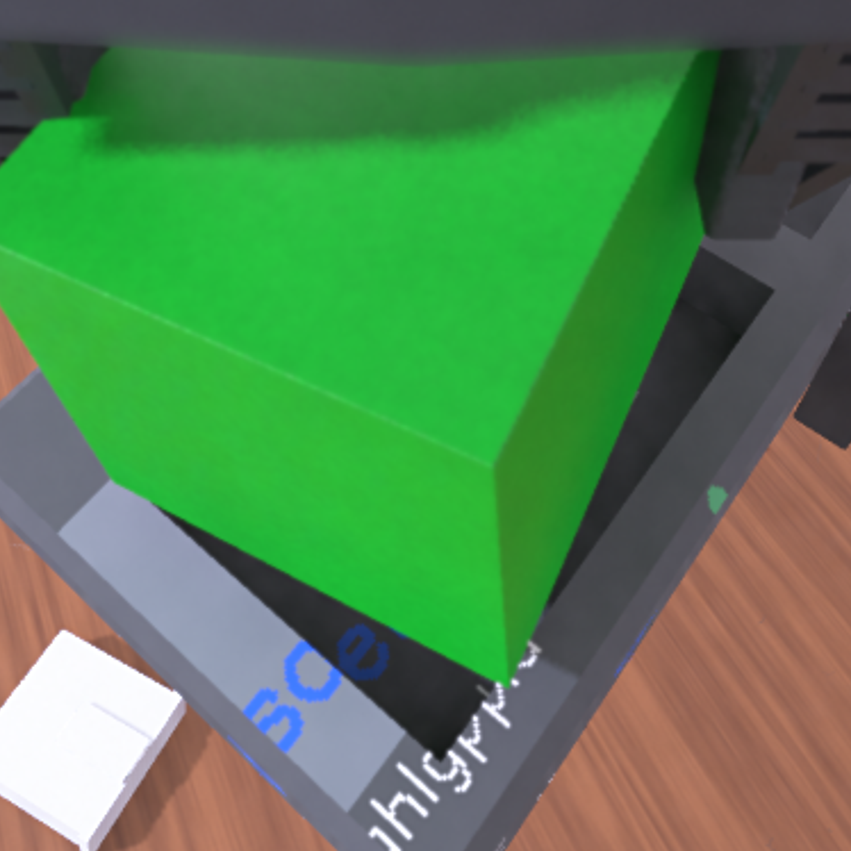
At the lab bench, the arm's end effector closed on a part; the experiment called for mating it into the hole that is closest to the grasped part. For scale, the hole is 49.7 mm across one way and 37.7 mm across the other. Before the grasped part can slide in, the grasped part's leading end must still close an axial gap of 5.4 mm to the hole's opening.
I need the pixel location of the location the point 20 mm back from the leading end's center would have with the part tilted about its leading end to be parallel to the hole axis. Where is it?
[432, 196]

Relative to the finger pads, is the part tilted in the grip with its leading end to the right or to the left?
Right

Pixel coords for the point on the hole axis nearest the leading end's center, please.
[445, 338]

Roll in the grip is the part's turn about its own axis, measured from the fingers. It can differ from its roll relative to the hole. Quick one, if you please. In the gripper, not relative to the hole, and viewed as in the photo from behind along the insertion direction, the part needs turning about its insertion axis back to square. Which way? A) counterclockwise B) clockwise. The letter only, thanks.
A

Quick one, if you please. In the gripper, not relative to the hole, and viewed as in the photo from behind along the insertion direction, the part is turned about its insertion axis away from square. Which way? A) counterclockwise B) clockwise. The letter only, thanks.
B

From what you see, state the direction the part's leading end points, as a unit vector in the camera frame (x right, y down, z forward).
[0.10, 0.66, 0.75]

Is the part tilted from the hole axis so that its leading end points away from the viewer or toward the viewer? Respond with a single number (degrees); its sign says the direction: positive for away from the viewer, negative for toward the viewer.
-2.7

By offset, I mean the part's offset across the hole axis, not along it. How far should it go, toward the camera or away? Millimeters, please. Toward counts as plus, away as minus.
+1 mm

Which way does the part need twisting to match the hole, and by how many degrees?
Clockwise, 11.7°

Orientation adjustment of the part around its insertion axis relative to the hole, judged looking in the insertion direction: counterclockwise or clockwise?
clockwise

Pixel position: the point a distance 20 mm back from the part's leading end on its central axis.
[417, 185]

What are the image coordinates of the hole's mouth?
[445, 367]

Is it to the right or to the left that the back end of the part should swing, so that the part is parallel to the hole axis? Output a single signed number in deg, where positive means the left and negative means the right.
-3.2

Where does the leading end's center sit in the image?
[435, 331]

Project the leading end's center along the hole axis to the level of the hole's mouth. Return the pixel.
[436, 361]
